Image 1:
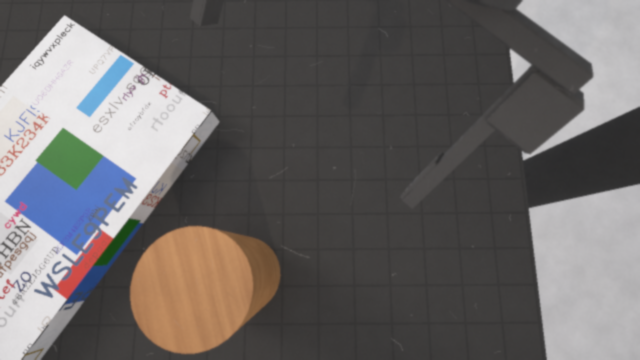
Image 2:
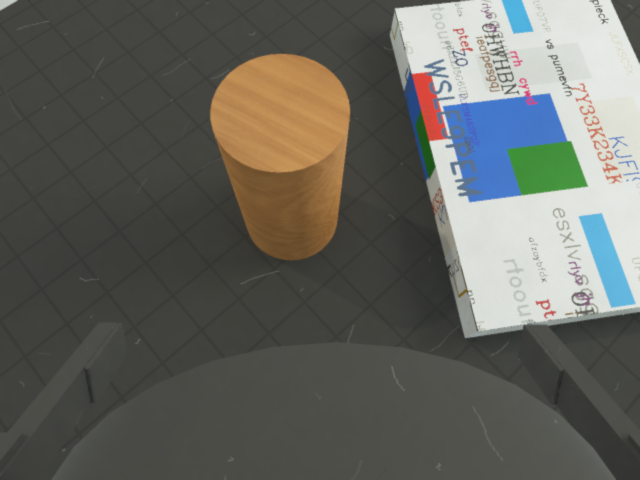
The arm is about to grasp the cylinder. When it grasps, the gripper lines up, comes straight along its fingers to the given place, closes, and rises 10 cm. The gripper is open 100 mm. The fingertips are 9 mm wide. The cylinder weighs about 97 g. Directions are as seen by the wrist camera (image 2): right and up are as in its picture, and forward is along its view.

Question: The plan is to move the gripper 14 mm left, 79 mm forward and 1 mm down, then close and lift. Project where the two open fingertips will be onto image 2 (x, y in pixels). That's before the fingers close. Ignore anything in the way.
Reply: (168, 301) and (409, 303)

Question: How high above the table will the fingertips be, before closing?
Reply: 34 mm

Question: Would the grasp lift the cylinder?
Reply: No

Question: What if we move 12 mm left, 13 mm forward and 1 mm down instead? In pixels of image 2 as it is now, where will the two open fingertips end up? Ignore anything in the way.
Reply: (99, 334) and (457, 336)

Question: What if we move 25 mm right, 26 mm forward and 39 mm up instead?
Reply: (241, 194) and (566, 196)

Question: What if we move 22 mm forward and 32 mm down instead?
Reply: (154, 433) and (490, 433)

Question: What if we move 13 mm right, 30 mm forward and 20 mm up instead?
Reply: (203, 256) and (521, 258)

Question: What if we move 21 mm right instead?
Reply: (206, 338) and (600, 340)
